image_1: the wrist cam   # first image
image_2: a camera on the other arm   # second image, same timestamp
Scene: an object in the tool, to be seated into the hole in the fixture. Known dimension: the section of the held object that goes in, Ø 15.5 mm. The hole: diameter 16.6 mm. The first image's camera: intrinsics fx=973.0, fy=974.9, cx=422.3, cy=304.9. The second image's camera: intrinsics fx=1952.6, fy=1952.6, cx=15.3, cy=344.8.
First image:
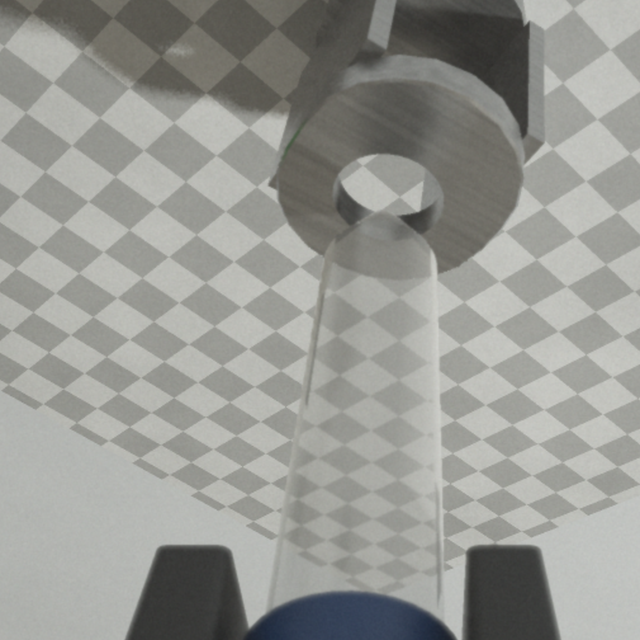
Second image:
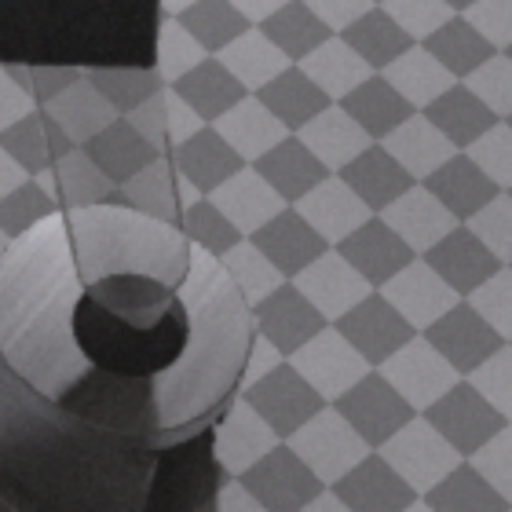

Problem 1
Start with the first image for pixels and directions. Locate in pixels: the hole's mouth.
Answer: (388, 199)
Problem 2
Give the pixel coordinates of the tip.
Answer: (383, 221)
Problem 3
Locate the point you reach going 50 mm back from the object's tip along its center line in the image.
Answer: (367, 452)
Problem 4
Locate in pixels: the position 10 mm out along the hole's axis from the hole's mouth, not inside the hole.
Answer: (380, 245)
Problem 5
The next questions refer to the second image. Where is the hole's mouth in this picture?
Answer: (130, 324)
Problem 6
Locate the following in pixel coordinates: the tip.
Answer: (144, 318)
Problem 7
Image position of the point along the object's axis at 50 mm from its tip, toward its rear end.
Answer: (96, 86)
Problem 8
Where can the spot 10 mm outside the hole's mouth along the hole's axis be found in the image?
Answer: (138, 290)
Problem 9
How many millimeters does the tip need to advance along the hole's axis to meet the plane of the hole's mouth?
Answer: 3 mm
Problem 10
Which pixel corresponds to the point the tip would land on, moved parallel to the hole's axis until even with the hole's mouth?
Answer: (142, 328)
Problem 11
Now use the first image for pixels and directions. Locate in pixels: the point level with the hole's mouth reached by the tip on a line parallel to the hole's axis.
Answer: (385, 207)
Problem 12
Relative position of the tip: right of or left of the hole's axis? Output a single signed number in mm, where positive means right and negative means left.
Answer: 0
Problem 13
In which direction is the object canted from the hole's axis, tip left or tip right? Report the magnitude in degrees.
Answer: Left, 3°
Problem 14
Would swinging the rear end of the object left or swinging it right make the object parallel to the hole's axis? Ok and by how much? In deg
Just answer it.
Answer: Left, 3°
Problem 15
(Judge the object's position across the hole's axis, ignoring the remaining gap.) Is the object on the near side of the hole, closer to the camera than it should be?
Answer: No
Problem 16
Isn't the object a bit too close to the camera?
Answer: No
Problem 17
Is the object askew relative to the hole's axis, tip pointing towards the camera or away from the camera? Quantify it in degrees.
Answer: Away, 14°
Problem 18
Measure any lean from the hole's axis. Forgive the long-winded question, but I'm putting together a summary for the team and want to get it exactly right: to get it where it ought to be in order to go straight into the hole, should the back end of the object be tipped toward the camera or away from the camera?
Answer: Away
